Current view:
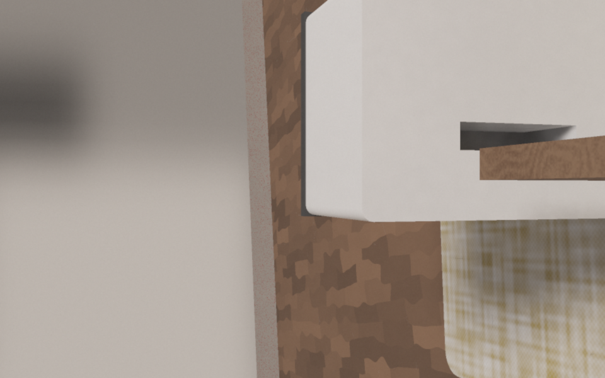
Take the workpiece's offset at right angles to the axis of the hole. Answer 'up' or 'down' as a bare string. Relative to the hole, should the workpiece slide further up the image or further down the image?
up
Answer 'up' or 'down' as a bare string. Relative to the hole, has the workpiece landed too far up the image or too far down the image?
down
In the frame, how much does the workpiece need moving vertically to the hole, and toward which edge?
8 mm, toward the top edge
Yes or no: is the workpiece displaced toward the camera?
Yes
